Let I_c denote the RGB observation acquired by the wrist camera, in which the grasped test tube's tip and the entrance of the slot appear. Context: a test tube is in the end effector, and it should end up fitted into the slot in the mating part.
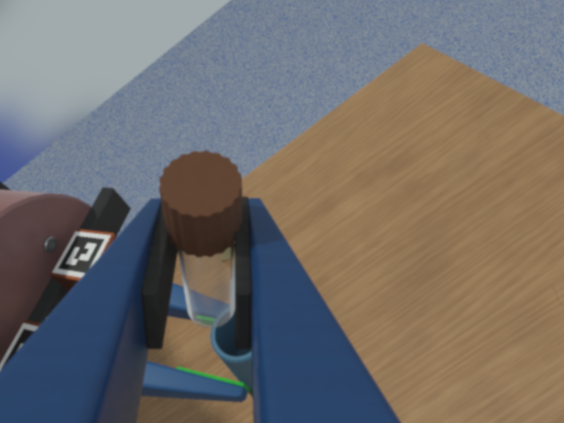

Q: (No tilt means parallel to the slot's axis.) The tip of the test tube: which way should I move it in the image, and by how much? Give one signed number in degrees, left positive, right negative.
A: -15°

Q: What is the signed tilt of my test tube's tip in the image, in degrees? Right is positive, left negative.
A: -15°

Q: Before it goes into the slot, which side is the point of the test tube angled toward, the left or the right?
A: It's angled toward the left.

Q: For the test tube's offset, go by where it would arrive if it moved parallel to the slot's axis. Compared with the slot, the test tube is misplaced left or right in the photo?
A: Left

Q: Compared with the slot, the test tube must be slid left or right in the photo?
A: Right
